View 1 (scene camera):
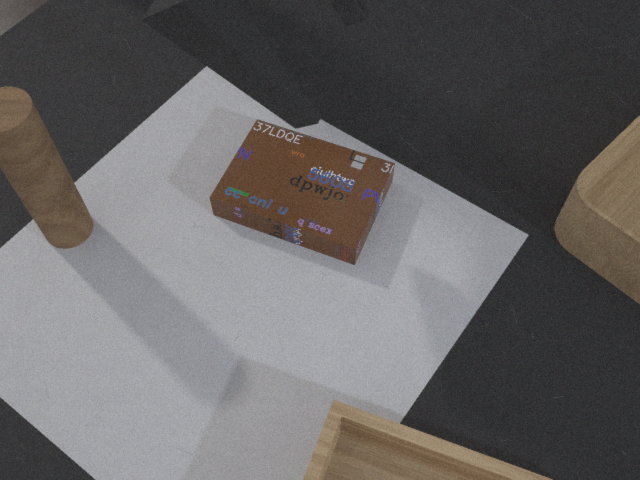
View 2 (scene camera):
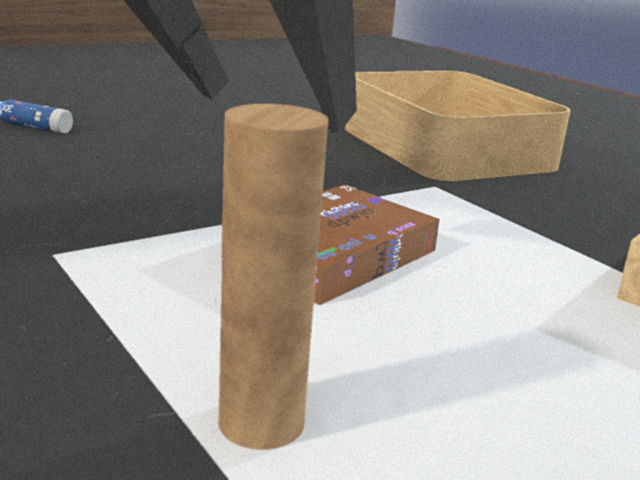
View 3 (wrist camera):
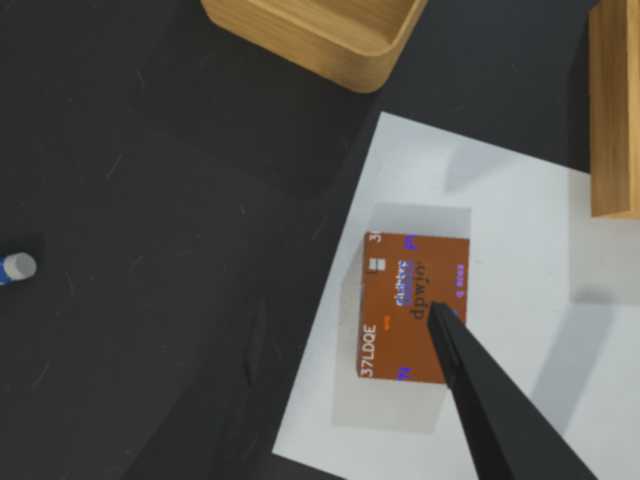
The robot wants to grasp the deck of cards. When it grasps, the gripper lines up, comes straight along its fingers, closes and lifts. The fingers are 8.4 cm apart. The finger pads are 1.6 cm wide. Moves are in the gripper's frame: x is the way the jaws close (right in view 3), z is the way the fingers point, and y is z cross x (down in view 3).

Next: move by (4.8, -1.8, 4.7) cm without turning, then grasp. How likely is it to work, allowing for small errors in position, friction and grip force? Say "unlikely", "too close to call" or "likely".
unlikely

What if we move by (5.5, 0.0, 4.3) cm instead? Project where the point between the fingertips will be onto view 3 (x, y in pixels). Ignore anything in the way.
(432, 264)

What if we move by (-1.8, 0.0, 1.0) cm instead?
(313, 298)

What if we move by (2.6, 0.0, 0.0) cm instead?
(396, 311)
